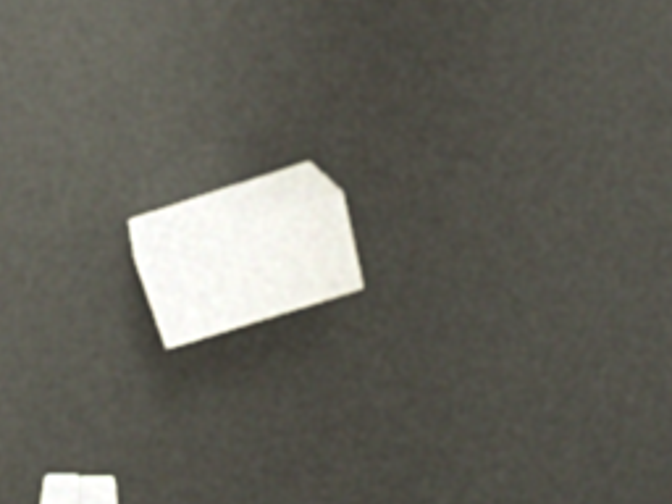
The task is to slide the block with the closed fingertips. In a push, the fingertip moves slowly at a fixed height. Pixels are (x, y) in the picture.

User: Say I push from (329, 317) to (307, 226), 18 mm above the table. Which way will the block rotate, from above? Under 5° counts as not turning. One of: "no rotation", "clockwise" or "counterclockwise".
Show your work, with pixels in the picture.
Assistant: In the picture, it goes mostly up.
The center of mass is at (239, 252).
The push's line passes right of the center of mass.
Pushing up, right of the center of mass, turns it counterclockwise.
Answer: counterclockwise
